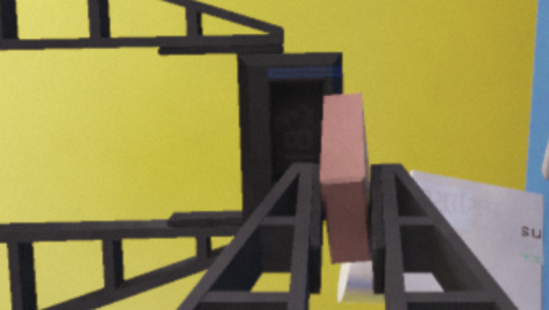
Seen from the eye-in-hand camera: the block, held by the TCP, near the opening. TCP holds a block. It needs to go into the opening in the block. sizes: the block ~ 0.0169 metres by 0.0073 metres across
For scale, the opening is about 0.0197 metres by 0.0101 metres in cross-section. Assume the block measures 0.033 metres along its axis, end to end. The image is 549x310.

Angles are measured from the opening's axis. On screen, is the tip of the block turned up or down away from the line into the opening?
up
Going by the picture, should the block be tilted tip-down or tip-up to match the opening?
tip-down
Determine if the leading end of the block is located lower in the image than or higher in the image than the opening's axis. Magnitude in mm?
Higher, 0.5 mm
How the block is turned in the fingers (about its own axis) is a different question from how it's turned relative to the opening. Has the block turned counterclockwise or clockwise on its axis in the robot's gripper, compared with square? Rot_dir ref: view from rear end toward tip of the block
Counterclockwise
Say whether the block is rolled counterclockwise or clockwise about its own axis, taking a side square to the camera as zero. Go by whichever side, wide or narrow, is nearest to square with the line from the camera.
Counterclockwise
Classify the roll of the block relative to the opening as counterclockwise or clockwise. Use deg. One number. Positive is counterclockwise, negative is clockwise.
+5.1
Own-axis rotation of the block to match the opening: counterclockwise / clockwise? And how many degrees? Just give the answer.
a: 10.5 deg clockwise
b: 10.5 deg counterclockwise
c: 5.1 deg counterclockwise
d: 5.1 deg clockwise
d
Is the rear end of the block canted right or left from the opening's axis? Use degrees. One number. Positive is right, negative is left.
-2.8
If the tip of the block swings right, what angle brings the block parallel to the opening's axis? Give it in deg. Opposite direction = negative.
-2.8
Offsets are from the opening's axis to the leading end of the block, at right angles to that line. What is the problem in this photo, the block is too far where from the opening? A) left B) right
B
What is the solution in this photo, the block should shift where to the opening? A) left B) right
A
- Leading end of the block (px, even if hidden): (347, 131)
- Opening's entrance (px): (298, 132)
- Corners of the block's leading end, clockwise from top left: (327, 97), (358, 94), (366, 165), (335, 167)
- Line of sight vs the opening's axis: 5.4 deg
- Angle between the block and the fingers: 0.0 deg
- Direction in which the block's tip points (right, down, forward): [0.01, -0.50, 0.87]
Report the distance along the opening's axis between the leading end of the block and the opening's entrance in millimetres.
Can't tell exactly when looking along the axis: probably 0 to 12 mm. A look from the side would settle it.
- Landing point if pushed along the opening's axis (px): (346, 130)
